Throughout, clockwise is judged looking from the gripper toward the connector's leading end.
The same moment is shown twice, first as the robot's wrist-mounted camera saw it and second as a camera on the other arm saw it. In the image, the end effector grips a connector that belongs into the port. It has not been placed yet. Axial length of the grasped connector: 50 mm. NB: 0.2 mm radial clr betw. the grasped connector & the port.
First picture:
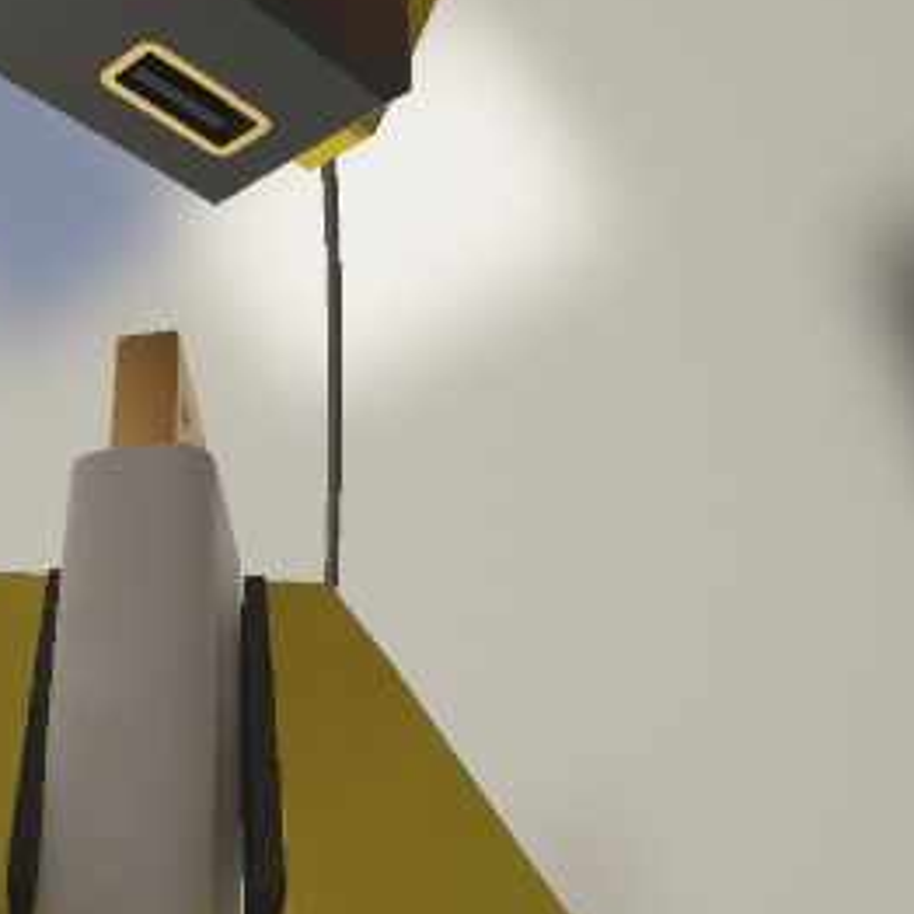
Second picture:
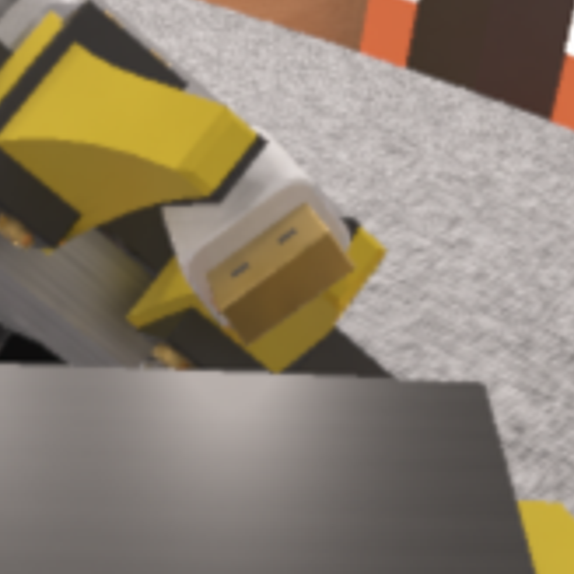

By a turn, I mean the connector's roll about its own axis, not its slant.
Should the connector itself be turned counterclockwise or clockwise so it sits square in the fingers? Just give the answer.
clockwise
